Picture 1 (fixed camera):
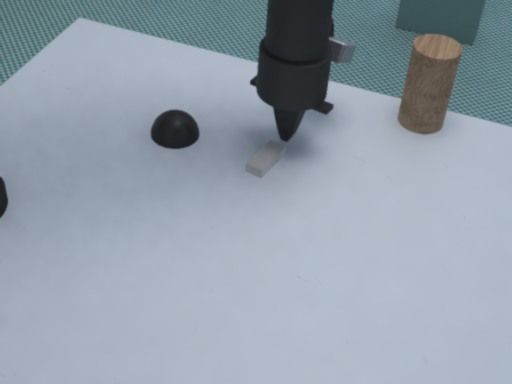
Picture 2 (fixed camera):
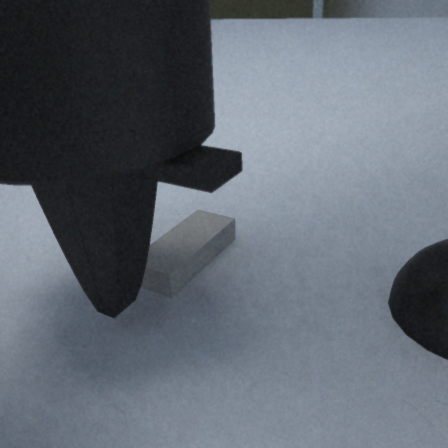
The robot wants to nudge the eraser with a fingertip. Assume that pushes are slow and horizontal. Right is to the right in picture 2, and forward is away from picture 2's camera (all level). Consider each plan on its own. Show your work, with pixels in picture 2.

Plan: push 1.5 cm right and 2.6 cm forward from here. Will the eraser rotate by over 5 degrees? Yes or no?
Center of mass: (186, 249)
Path: (117, 307) to (166, 267)
The line of the push goes through the center of mass.
That leaves almost no lever to turn it.
Answer: No

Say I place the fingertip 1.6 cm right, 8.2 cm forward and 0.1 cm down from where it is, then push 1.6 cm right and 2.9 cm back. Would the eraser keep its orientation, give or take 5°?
Center of mass: (186, 249)
Path: (181, 206) to (211, 233)
Looking along the push, its line passes 1.6 cm left of the center of mass.
Pushing on the left turns it clockwise.
Answer: No.
